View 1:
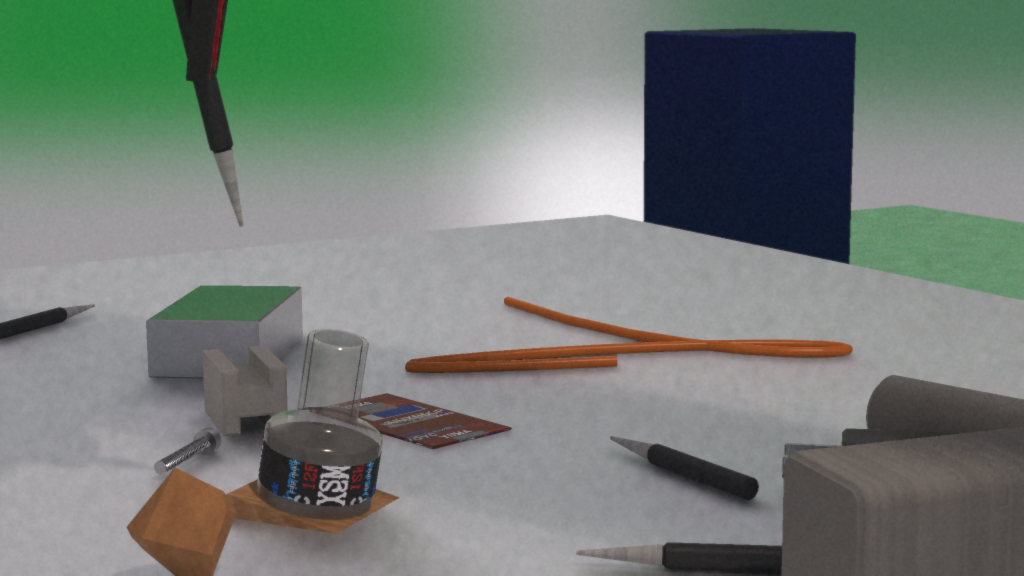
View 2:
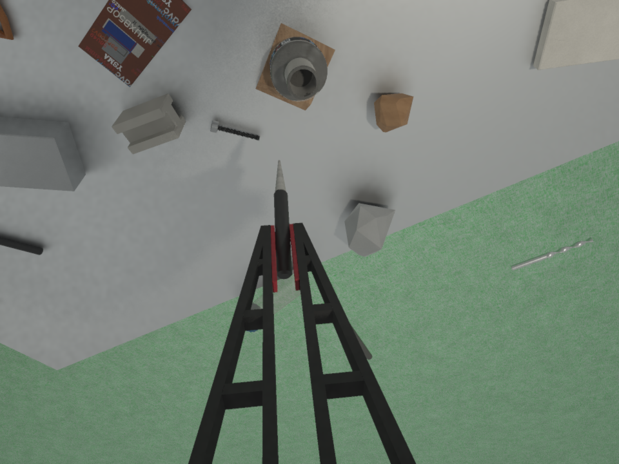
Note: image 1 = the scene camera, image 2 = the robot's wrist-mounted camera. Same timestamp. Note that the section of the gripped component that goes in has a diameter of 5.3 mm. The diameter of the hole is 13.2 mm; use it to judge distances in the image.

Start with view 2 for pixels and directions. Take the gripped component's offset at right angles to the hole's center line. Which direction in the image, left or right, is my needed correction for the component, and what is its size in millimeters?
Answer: Right, 18.7 mm

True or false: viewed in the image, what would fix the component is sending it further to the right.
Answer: True

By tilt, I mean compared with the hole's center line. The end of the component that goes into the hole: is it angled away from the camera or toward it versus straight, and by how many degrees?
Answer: Toward the camera, 21°

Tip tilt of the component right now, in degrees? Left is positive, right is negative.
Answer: -4°

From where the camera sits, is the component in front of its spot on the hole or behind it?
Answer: behind

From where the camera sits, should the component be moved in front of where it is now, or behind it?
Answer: in front

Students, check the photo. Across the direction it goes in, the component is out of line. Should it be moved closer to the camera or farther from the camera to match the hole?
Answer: Closer
